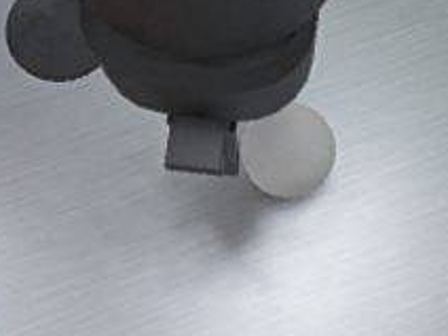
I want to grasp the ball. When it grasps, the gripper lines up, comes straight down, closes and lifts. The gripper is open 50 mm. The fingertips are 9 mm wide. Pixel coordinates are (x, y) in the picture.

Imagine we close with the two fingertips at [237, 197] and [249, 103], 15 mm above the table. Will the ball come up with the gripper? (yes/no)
no
